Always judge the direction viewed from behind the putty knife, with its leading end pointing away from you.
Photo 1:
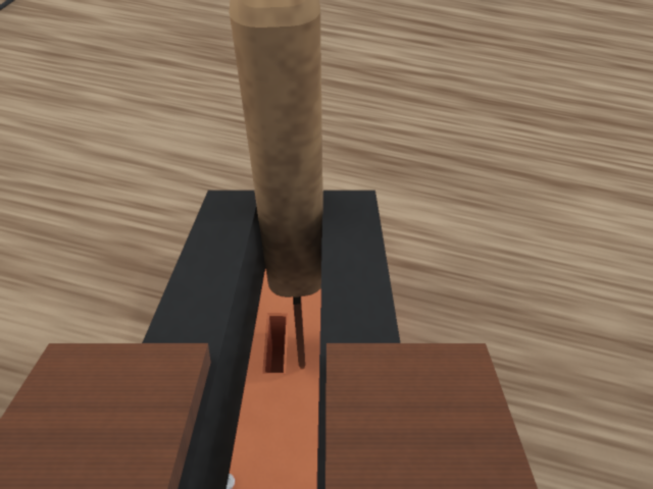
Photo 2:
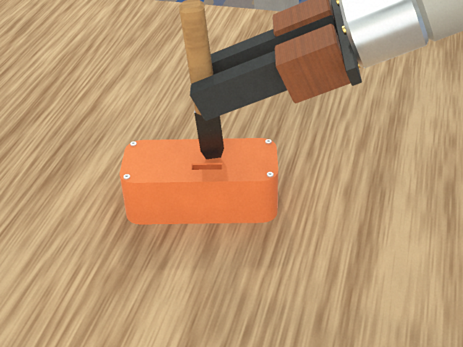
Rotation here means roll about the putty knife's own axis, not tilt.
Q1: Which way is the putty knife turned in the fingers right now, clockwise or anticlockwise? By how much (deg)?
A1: 4.6 deg anticlockwise
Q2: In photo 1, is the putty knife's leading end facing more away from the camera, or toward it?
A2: Away
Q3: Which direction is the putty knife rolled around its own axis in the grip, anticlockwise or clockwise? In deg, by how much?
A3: 4.6 deg anticlockwise
